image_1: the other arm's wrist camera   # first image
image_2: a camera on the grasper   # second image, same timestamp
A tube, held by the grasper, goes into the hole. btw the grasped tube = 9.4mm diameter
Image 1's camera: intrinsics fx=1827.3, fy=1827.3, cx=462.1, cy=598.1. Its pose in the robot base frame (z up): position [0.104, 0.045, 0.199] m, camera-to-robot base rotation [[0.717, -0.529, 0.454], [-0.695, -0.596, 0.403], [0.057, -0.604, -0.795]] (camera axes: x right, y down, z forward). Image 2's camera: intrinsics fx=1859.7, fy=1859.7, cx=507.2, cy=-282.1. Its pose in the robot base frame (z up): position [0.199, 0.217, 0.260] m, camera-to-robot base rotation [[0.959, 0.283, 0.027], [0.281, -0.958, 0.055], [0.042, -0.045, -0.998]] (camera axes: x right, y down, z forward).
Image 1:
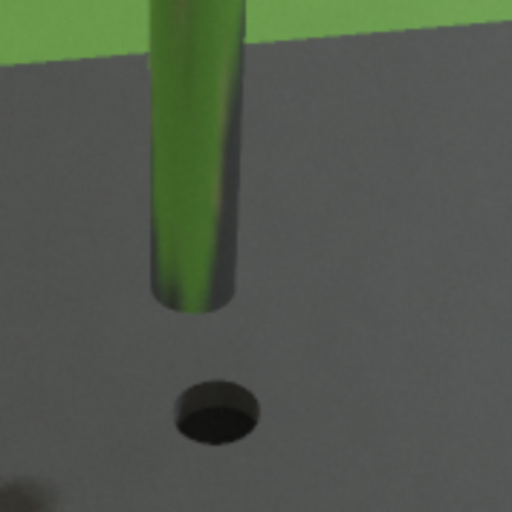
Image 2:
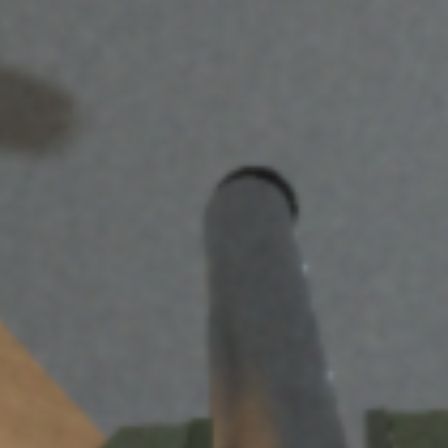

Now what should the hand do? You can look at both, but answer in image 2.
Tilt the tube's rear end 7° left, pivoting on its tip. Shift the tube 1.0 mm left and 2.7 mm down in the image. Then guide it straight in.
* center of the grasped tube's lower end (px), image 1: [193, 287]
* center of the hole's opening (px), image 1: [216, 412]
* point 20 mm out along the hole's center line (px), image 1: [207, 287]
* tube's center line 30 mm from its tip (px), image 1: [197, 44]
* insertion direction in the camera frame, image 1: [-0.06, 0.60, 0.79]
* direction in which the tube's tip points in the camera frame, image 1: [-0.12, 0.68, 0.72]
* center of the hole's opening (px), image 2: [253, 210]
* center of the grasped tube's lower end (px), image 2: [247, 221]
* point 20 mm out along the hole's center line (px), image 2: [235, 251]
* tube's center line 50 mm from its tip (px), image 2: [265, 358]
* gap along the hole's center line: 17.9 mm
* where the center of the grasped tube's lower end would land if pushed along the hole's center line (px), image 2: [262, 187]
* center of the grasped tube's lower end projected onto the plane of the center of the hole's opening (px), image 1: [202, 398]
